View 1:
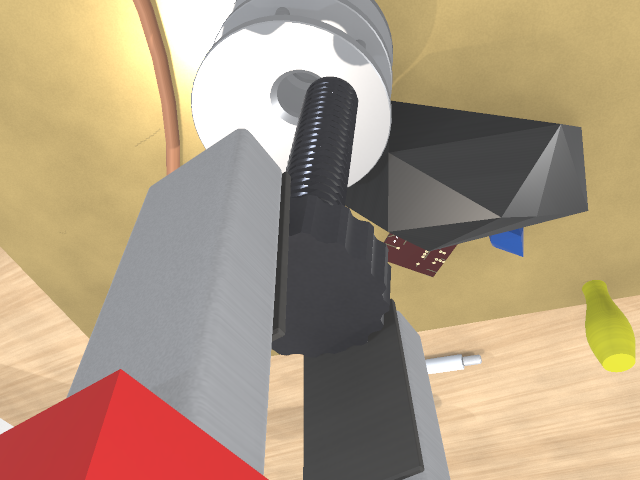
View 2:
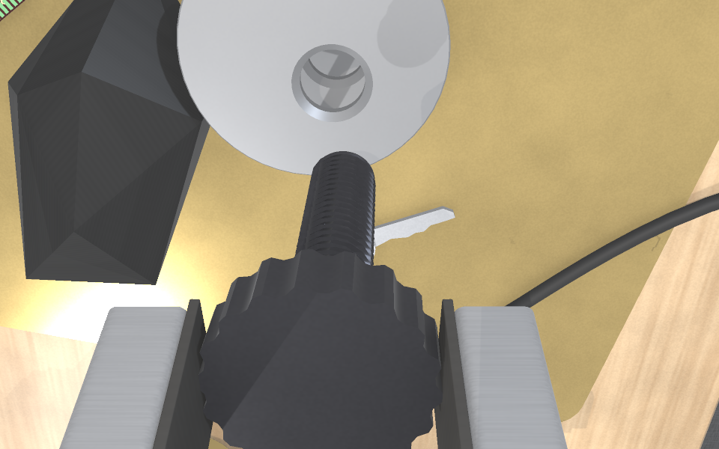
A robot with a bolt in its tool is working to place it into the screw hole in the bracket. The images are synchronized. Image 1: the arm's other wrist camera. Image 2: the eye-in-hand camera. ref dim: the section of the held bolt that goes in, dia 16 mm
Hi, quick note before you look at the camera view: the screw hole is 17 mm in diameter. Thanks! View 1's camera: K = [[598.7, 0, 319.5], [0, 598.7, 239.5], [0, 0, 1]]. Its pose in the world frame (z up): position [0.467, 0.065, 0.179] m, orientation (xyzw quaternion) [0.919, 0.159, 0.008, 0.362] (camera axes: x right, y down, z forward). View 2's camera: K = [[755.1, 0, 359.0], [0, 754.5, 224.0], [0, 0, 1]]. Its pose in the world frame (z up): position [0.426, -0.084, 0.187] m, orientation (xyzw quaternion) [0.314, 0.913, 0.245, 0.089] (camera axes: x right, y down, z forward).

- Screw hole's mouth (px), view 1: (301, 99)
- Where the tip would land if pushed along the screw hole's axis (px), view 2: (345, 143)
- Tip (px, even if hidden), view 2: (343, 179)
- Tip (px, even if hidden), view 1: (331, 99)
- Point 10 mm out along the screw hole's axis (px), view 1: (297, 114)
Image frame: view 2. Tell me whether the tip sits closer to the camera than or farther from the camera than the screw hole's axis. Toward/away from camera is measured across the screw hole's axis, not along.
Farther
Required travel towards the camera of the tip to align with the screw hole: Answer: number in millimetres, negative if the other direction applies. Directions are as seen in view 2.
+16.2
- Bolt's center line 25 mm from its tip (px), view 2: (337, 228)
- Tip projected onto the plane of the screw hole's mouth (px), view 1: (337, 66)
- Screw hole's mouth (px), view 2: (332, 84)
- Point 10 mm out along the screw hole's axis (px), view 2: (330, 98)
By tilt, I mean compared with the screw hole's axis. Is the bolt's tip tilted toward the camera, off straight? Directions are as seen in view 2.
No.
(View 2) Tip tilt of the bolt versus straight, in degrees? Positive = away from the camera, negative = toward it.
+2°
